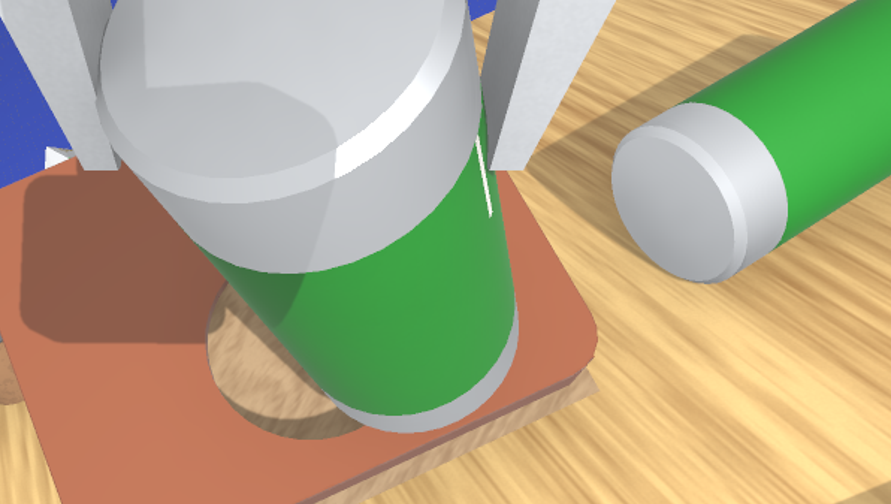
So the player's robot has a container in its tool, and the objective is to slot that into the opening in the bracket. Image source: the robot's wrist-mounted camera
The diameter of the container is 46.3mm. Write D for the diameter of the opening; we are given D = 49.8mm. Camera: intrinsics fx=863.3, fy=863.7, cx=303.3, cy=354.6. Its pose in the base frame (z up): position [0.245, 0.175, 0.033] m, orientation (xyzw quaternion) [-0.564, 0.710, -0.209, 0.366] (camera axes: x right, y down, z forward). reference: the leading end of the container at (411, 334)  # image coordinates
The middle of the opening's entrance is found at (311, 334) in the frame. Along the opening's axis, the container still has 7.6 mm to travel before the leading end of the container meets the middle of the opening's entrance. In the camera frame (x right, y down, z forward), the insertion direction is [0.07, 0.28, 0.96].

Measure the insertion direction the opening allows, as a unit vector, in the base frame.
[0.53, 0.12, -0.84]

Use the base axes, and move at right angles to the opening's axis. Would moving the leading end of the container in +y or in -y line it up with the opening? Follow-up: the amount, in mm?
+y, 21.4 mm

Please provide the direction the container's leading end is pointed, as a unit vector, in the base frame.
[0.43, -0.07, -0.90]

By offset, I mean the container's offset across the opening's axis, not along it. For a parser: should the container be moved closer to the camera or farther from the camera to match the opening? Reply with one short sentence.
It should be moved farther from the camera.

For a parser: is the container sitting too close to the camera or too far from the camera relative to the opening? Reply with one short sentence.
It is too close to the camera.

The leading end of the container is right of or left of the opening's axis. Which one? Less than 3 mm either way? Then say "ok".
right

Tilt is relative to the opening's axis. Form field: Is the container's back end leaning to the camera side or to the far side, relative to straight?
The back end leans 4° to the far side.

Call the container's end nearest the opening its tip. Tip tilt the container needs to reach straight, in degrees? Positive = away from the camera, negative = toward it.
+4°

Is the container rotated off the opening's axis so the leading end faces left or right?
right

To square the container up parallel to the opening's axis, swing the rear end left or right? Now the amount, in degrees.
right, 12 degrees

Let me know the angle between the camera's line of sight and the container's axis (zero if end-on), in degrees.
24 degrees

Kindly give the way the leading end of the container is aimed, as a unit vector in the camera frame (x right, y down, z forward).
[0.28, 0.34, 0.90]

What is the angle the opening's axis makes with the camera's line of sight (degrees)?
18 degrees

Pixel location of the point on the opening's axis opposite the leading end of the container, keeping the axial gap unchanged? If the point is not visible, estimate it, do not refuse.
(308, 324)

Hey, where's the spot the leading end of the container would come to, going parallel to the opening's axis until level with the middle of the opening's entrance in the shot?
(410, 344)

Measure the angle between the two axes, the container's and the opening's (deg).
13 degrees
